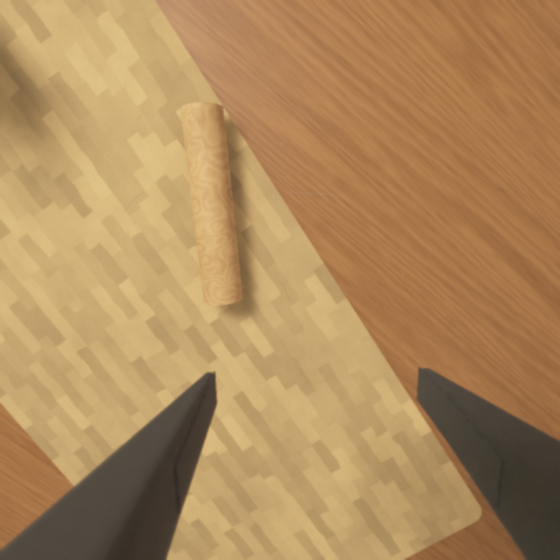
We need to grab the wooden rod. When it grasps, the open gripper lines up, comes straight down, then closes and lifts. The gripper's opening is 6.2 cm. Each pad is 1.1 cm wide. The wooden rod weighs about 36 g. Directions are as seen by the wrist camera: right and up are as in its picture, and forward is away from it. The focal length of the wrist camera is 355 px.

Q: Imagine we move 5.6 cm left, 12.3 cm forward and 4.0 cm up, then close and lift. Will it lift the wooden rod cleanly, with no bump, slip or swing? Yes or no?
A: Yes
